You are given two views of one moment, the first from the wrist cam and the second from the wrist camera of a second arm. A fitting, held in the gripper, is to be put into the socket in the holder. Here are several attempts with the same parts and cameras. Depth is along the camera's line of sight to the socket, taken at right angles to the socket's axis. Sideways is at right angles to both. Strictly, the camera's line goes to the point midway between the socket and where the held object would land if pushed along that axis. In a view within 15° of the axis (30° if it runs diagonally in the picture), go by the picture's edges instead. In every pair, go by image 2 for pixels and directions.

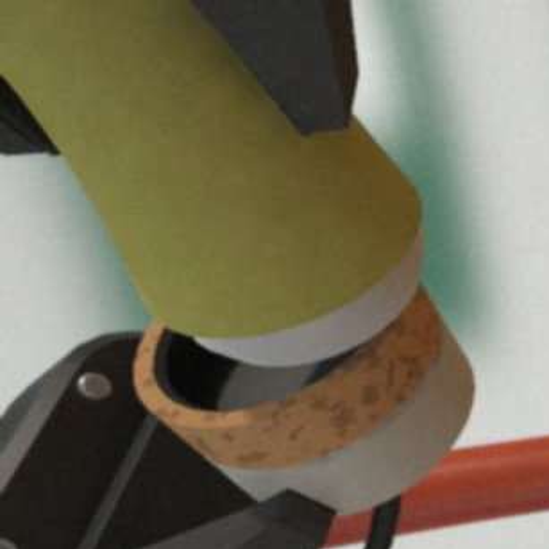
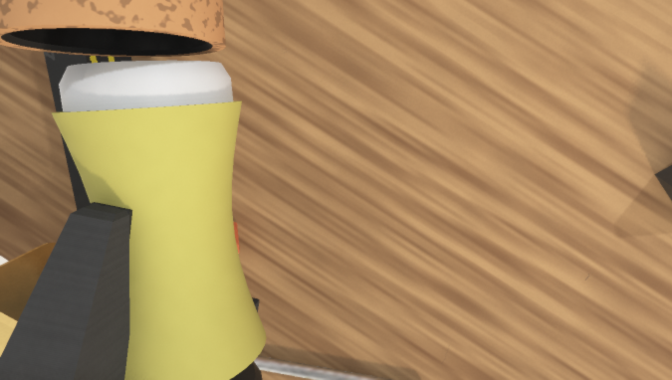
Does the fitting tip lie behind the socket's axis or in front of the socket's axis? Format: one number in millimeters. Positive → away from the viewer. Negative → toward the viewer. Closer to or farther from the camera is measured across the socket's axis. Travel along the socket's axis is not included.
6

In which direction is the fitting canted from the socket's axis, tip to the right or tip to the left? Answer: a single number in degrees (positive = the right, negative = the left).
-2

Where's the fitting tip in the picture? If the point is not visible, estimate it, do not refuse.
(149, 65)

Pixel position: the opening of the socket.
(118, 44)

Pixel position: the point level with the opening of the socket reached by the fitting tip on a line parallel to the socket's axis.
(148, 49)

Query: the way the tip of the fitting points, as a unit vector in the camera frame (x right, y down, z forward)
[-0.05, -0.99, -0.12]

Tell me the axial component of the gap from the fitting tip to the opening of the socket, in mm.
3 mm

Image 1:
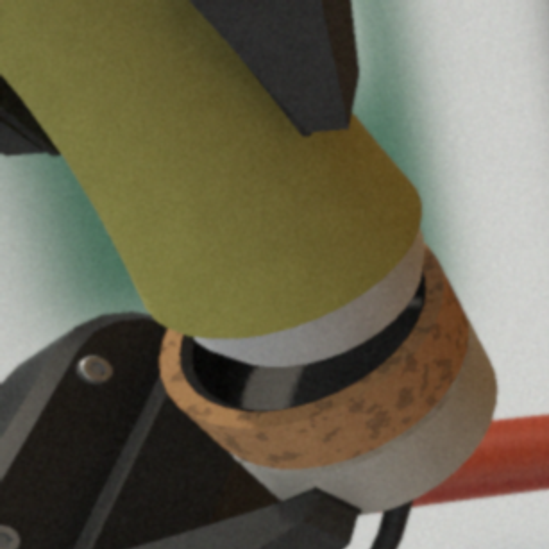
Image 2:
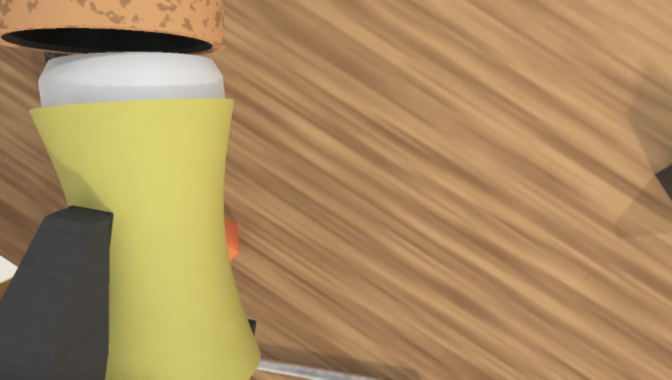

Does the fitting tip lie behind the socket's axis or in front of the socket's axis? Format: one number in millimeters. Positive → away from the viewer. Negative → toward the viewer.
2

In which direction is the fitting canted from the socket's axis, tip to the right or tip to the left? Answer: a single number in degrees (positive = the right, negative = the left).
-2

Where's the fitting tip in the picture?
(136, 62)

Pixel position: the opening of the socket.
(118, 44)

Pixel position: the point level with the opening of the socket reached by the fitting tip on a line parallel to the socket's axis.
(135, 46)

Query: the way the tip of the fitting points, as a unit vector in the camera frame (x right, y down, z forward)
[-0.08, -0.99, -0.06]

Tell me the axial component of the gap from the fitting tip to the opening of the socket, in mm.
3 mm

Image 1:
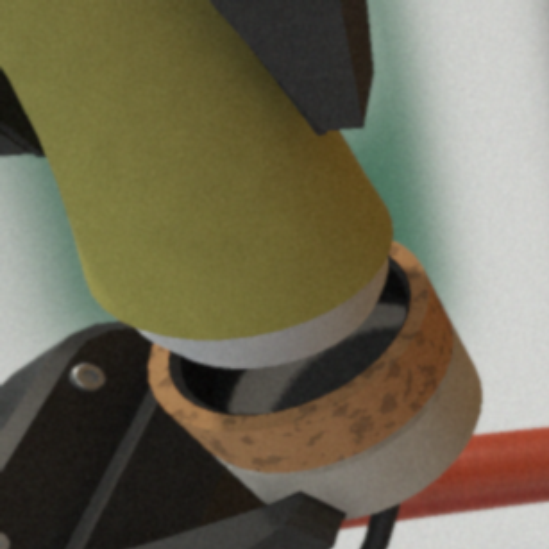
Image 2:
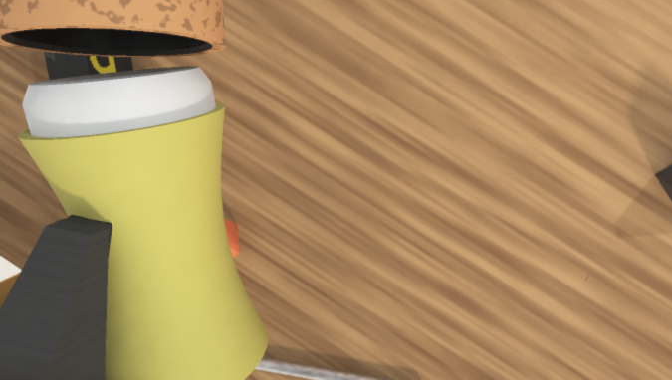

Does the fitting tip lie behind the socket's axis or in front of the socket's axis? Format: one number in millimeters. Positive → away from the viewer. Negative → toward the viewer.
0

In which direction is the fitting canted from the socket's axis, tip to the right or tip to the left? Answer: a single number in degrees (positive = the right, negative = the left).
-8

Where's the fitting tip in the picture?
(121, 74)

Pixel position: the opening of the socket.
(118, 44)

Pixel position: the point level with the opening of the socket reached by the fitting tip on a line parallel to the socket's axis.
(118, 44)

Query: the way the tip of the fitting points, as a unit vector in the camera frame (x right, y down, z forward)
[-0.07, -0.97, -0.25]

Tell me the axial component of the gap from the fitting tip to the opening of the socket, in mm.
6 mm
